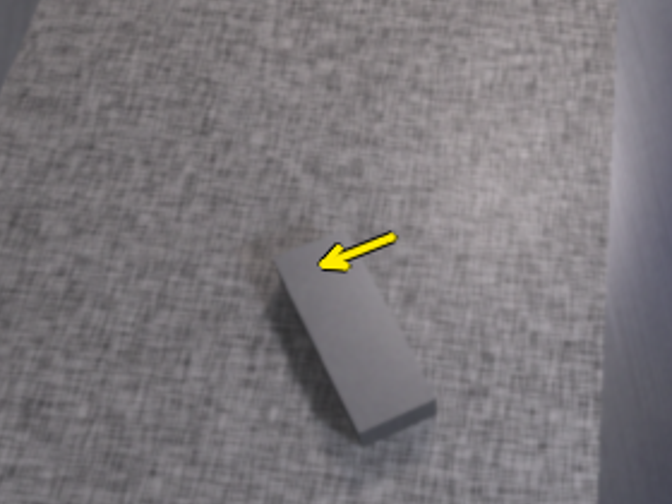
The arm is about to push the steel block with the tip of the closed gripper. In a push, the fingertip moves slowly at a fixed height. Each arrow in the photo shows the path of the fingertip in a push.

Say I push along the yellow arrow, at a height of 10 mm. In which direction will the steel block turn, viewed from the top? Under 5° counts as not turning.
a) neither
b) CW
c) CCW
c
